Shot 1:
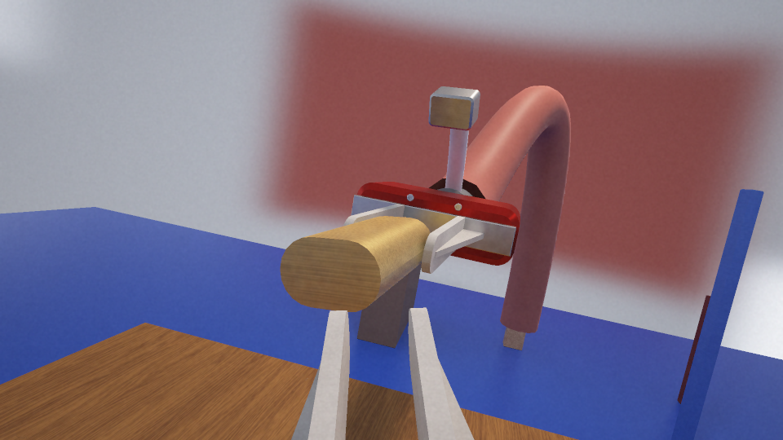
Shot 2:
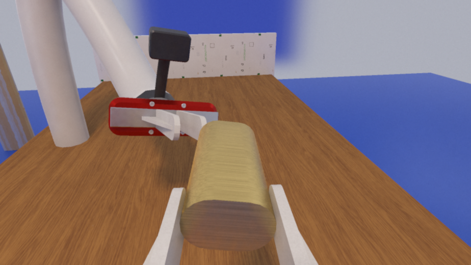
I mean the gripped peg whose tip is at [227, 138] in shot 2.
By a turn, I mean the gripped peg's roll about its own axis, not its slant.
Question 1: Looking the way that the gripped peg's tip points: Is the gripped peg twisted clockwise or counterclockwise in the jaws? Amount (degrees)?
clockwise, 8 deg
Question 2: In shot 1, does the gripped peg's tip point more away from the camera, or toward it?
toward
